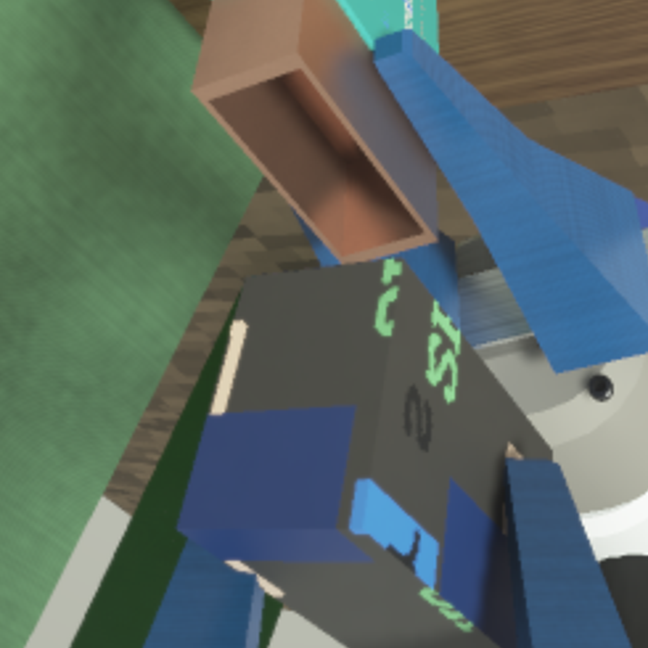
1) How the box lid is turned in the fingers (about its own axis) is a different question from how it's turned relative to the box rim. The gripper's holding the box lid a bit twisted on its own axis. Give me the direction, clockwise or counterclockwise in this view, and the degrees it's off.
Counterclockwise, 26°

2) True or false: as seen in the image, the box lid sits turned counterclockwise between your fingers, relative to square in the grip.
True

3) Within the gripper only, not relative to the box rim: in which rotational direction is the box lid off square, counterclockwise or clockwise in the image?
Counterclockwise

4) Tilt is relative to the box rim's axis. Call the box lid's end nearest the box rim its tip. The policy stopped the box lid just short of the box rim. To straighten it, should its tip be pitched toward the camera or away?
Its tip should be pitched away from the camera.

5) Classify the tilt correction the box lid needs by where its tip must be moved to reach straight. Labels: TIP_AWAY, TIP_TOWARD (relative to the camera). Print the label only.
TIP_AWAY

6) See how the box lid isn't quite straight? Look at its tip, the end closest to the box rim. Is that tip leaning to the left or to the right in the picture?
Right

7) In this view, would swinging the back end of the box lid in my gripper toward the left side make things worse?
Yes

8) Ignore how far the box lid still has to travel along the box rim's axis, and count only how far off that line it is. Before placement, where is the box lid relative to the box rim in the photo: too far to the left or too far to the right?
It's too far to the right.

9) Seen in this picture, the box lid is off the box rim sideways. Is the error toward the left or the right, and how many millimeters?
Toward the right, 13.5 mm

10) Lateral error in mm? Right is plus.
13.5 mm

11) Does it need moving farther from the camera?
No.

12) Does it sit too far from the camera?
Yes.

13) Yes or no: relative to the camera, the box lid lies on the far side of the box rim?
Yes
